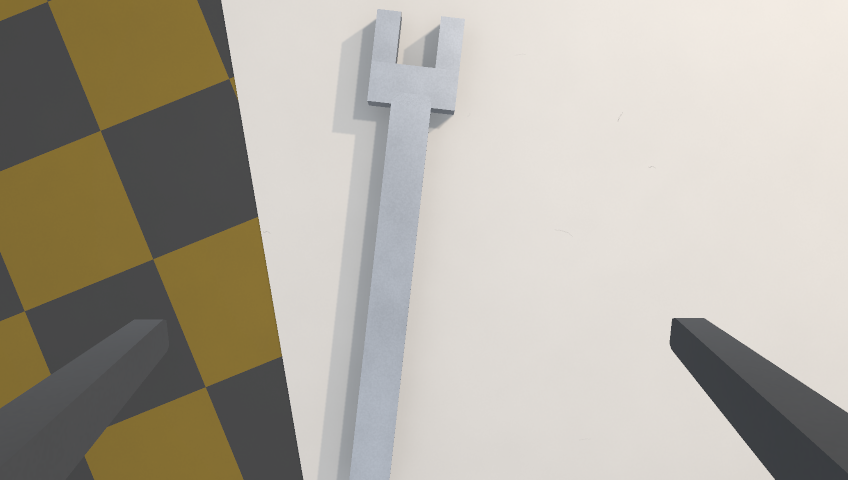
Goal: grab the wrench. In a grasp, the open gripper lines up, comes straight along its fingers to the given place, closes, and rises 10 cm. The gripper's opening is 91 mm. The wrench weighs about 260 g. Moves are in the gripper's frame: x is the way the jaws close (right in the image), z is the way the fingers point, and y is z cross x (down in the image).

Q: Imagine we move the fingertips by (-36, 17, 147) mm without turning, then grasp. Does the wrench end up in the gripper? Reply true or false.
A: true
